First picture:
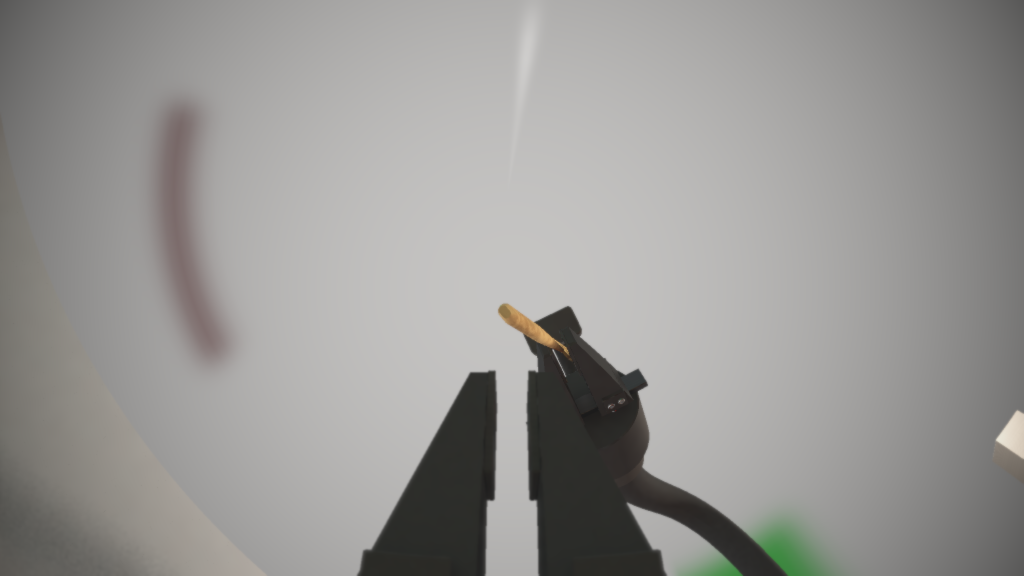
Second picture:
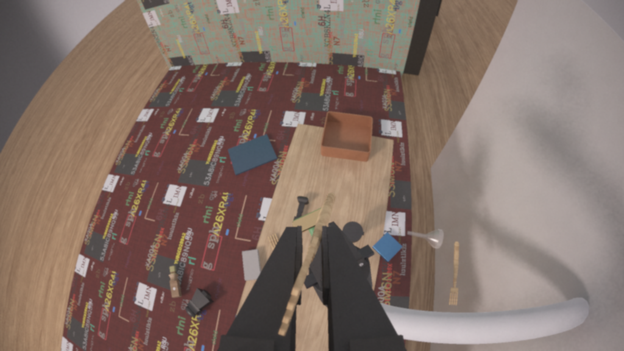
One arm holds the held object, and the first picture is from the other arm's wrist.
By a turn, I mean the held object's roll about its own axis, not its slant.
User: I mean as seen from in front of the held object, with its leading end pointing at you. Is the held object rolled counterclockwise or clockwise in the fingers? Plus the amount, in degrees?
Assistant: 16 degrees counterclockwise
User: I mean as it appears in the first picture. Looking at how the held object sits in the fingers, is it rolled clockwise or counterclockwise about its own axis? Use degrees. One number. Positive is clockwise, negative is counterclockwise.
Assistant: -16
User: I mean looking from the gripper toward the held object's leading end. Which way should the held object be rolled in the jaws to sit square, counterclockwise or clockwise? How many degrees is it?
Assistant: 16 degrees counterclockwise
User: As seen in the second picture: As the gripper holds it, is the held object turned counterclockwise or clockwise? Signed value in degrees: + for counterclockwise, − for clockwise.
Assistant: -16
